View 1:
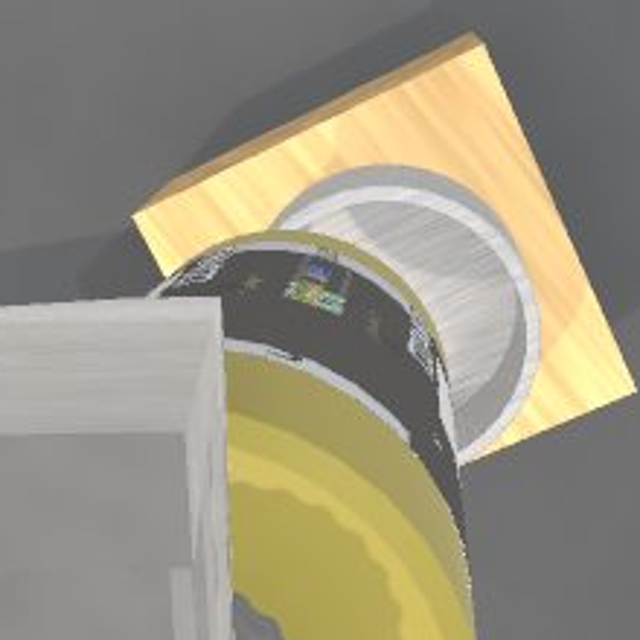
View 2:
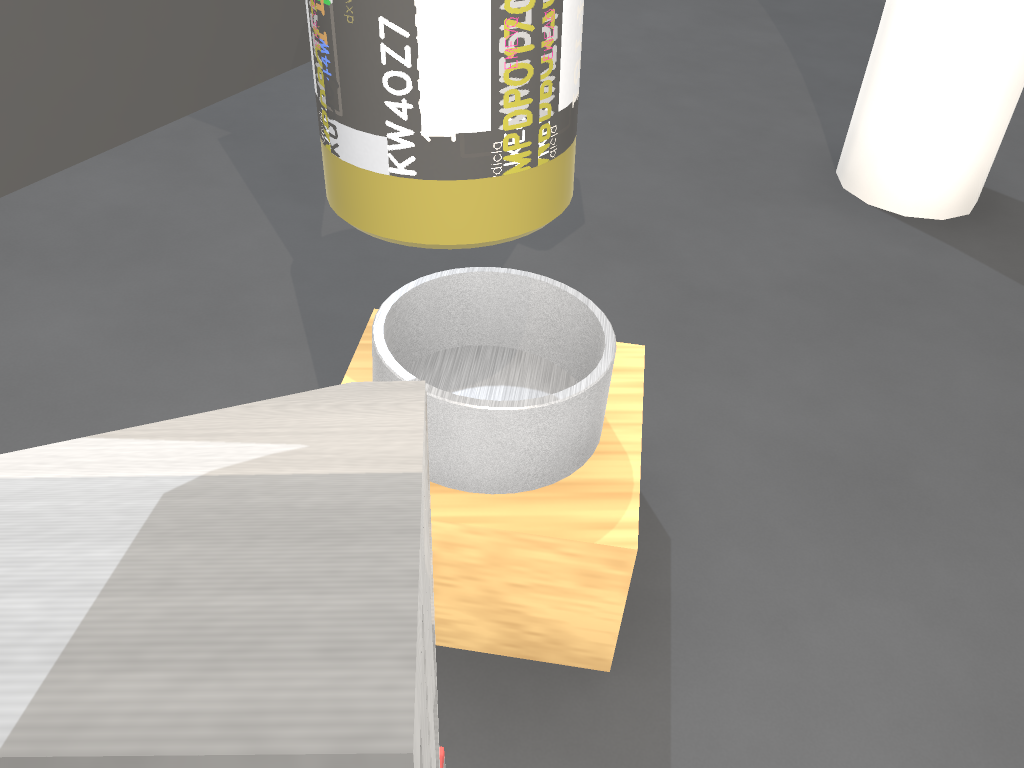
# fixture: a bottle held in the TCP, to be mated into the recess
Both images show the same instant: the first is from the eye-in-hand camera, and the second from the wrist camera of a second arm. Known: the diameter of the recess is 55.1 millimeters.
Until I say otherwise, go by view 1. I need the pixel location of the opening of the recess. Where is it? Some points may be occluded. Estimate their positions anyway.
(384, 340)
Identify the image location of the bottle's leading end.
(287, 387)
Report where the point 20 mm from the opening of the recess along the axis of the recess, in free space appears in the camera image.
(382, 373)
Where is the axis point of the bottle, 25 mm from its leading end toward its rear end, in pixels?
(269, 433)
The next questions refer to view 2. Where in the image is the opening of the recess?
(495, 330)
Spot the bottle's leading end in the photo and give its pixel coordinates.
(450, 195)
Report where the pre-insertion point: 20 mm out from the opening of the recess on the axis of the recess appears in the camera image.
(500, 261)
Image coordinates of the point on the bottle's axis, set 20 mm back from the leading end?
(448, 103)
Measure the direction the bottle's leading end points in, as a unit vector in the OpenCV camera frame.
[-0.01, 0.81, 0.59]
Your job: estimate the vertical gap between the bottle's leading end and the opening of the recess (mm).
41.4
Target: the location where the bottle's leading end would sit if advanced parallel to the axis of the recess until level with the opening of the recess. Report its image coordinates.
(444, 351)
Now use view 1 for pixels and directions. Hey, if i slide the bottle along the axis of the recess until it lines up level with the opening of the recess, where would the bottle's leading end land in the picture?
(307, 317)
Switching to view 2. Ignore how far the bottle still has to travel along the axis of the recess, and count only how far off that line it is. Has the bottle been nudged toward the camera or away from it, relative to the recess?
Toward it
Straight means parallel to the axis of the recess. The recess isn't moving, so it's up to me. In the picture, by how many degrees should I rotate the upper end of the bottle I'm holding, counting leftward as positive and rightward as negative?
-4°
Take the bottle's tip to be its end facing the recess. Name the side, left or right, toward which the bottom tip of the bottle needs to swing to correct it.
left
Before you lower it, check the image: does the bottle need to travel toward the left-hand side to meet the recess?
No
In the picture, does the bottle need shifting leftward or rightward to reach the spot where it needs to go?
It needs shifting rightward.
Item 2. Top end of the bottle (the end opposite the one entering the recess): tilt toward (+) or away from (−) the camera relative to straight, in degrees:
-2°
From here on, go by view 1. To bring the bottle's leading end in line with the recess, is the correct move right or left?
Right
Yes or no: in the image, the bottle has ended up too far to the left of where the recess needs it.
Yes
